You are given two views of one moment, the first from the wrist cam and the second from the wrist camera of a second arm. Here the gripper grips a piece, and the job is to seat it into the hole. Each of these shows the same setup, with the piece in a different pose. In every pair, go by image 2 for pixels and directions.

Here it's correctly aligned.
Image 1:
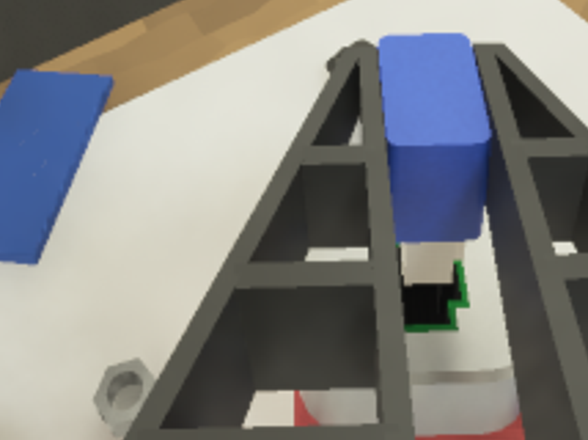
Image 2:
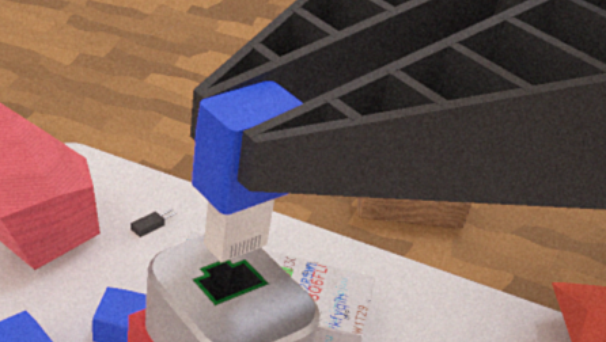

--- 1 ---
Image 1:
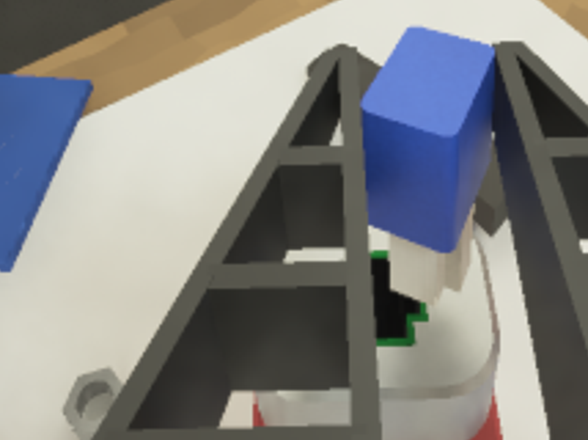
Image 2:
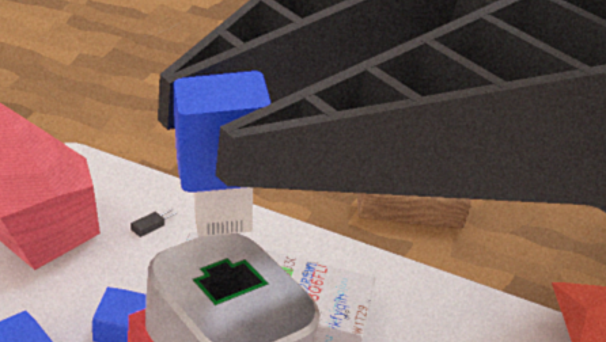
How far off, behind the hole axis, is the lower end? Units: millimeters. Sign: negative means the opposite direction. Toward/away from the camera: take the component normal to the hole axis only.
6.0
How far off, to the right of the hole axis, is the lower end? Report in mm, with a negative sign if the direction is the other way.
-3.1
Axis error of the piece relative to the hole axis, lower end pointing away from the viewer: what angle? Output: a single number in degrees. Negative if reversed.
5
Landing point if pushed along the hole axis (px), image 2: (218, 261)
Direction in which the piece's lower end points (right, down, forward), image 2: [0.09, 0.72, 0.68]
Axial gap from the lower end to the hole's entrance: 10.9 mm
